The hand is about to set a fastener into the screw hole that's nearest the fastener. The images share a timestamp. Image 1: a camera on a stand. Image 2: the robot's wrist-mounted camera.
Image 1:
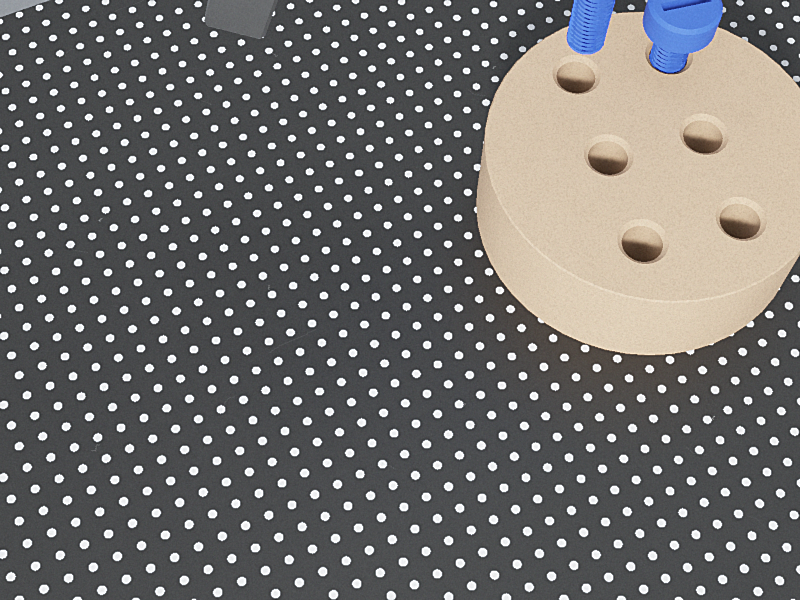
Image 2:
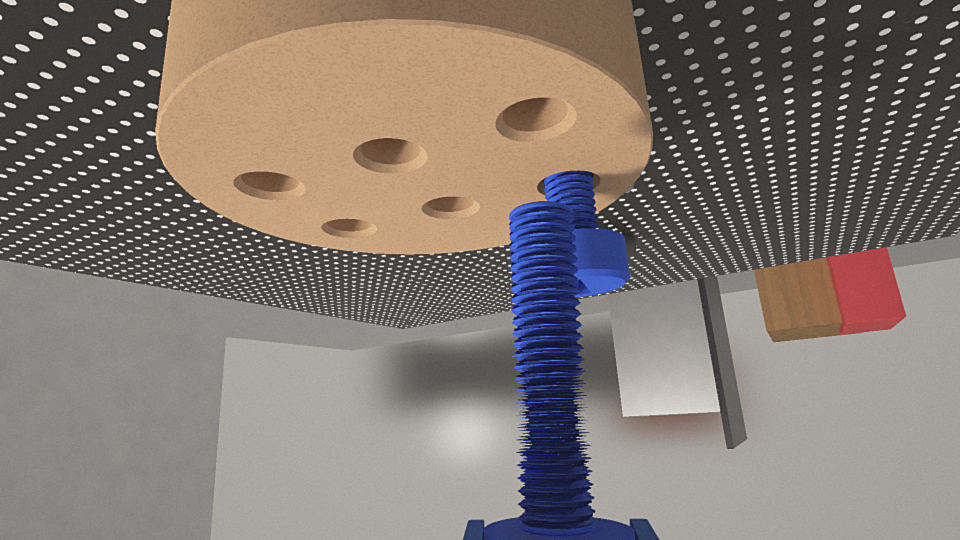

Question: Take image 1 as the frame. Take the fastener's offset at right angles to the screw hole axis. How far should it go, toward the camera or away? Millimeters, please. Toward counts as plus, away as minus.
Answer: -0.9 mm

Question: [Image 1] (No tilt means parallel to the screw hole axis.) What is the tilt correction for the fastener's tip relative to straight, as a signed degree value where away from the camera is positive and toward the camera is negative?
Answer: -2°
